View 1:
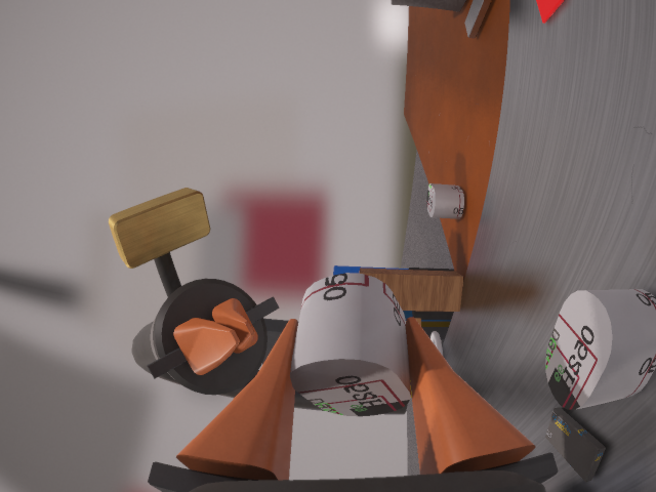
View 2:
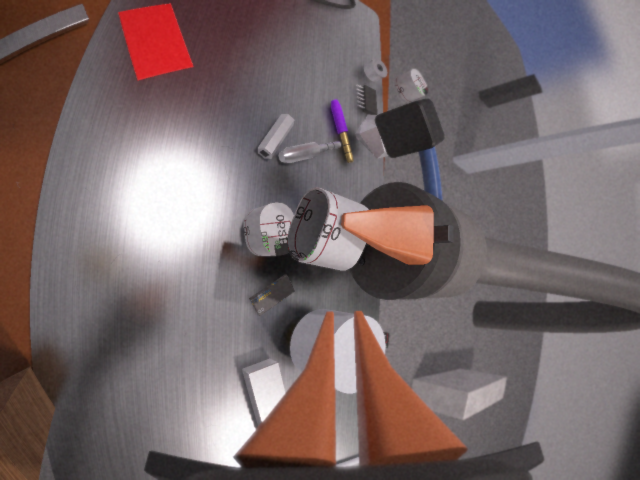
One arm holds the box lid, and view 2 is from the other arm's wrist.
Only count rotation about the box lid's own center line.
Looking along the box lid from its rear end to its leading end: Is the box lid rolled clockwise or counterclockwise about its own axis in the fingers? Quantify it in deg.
counterclockwise, 26 deg

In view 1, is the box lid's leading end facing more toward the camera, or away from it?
away

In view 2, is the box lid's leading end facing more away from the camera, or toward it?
toward

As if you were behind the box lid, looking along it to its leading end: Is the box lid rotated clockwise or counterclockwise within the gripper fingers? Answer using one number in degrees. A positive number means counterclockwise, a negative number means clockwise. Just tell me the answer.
+26

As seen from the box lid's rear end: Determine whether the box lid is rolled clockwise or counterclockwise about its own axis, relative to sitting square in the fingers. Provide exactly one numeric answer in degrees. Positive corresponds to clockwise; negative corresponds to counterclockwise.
-26

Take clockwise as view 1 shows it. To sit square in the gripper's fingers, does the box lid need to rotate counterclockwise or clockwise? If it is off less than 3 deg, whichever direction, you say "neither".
clockwise
